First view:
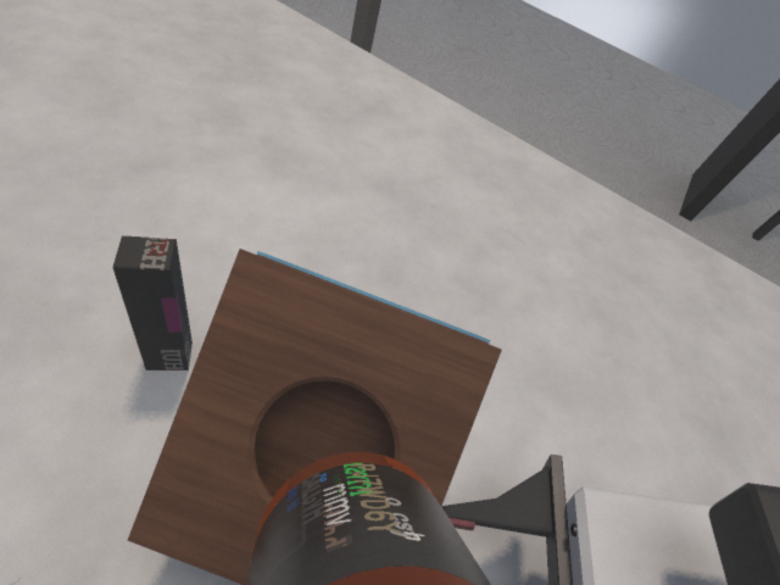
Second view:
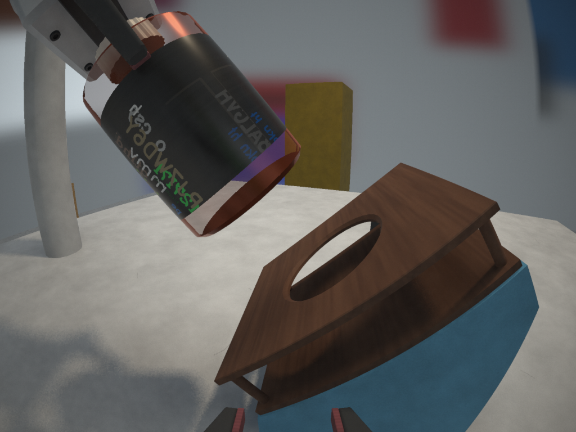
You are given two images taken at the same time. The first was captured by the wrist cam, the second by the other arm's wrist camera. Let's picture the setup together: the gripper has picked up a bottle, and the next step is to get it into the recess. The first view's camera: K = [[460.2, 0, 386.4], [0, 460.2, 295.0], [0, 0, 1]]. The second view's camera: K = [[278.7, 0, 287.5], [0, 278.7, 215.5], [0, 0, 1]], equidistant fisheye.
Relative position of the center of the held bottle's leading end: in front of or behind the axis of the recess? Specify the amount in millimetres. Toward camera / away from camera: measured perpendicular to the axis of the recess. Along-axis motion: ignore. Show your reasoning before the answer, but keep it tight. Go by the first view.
The first view: leading end at (351, 543), recess at (323, 452)
The second view: leading end at (249, 191), recess at (329, 255)
Let g be the gap along the axis, d the offset away from the first view's camera, and s the offset to the right in the first view
s ≈ 17.0 mm
In the first view it looks 20.5 mm out along the axis: 0.35 g + 0.93 d - 0.12 s = 20.5
In the second view it looks 40.2 mm out along the axis: 0.94 g + 0.05 d - 0.34 s = 40.2
Solving: g = 48.6 mm, d = 5.9 mm
So: 5.9 mm behind
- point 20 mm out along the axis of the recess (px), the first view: (316, 471)
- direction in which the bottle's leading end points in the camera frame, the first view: [-0.18, -0.01, 0.98]
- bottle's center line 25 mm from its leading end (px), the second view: (208, 145)
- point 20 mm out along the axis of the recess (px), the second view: (304, 225)
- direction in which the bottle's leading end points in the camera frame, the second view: [0.61, 0.72, 0.32]
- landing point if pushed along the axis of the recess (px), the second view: (323, 277)
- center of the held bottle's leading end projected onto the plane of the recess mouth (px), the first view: (361, 478)
